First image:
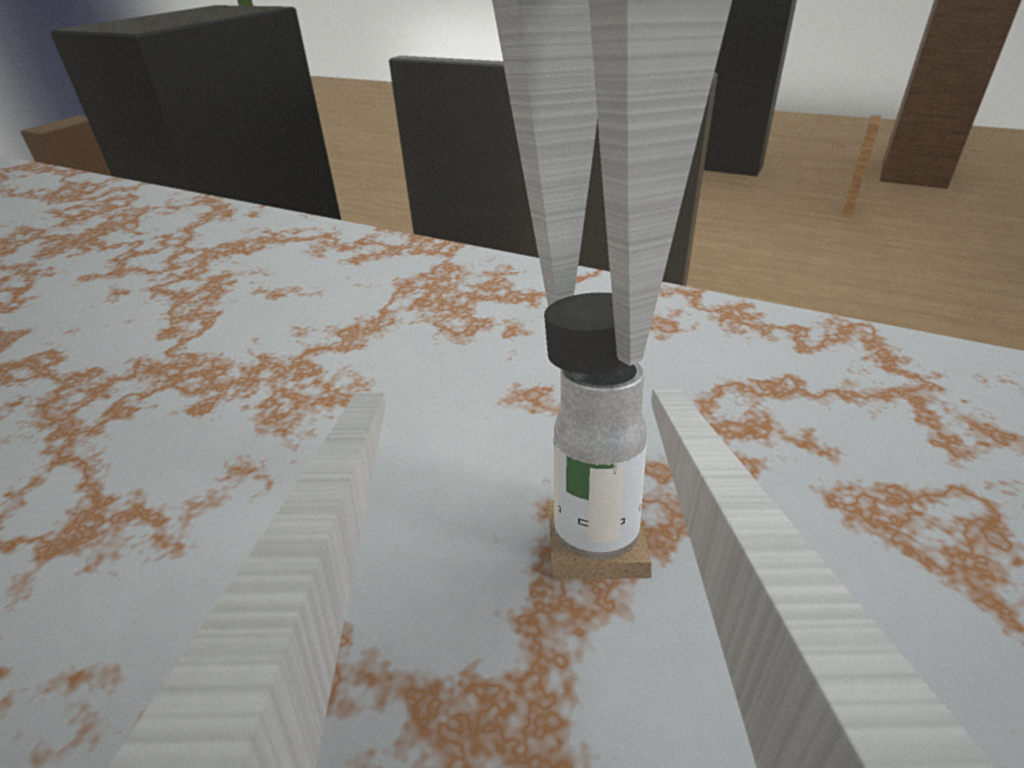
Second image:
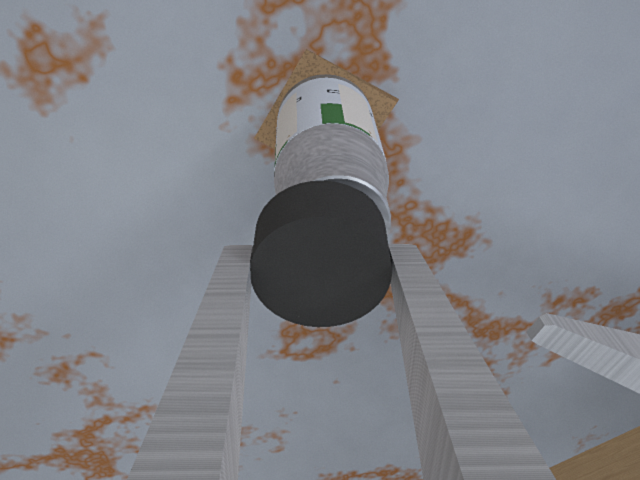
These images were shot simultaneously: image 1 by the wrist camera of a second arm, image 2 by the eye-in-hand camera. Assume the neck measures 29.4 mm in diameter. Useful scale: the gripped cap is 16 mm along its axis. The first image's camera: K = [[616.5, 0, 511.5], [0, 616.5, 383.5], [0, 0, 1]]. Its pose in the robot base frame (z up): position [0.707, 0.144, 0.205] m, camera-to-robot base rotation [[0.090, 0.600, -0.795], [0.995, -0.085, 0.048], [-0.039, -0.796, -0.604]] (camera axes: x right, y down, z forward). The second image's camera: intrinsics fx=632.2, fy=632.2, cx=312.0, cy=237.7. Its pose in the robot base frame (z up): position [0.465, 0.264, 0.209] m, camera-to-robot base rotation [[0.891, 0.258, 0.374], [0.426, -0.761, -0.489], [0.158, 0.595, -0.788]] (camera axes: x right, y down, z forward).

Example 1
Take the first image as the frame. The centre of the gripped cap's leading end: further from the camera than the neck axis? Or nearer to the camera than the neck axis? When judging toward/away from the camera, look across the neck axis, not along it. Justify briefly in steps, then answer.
The first image: leading end at (595, 352), neck at (602, 369)
The second image: leading end at (320, 236), neck at (336, 225)
Let g be the gap along the axis, d the offset away from the first image's camera, and s the offset to the right in the first image
s ≈ -2.7 mm
In the first image it looks 6.0 mm out along the axis: 0.89 g + 0.45 d = 6.0
In the second image it looks 2.2 mm out along the axis: 0.52 g - 0.6 d - 0.61 s = 2.2
Solving: g = 5.0 mm, d = 3.4 mm
Answer: Further

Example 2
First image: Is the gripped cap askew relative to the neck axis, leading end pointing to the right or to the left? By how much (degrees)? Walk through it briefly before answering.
Leading end at (595, 352)
10 mm back along its center line: (593, 326)
If it were straight, that would be at (595, 326)
The difference has a component of 2.0 px to the left
At about 2.9 px/mm, that's 2.0 / 2.9 = 0.7 mm
Its tail end leans asin(0.7 / 10) = 4° that way, so its leading end points to the right
Answer: 4 degrees right
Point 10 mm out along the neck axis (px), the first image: (603, 343)
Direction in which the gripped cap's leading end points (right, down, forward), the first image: [0.11, 0.87, 0.47]
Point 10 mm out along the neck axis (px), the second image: (338, 246)
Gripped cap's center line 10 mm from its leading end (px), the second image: (320, 259)
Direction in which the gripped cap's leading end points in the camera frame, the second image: [0.01, -0.59, 0.81]
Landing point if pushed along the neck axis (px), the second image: (319, 226)
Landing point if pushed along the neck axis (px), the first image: (594, 364)

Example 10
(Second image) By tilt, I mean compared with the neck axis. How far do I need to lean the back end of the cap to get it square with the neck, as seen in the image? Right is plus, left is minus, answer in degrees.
2°

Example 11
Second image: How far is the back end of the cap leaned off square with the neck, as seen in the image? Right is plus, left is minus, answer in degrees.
-2°
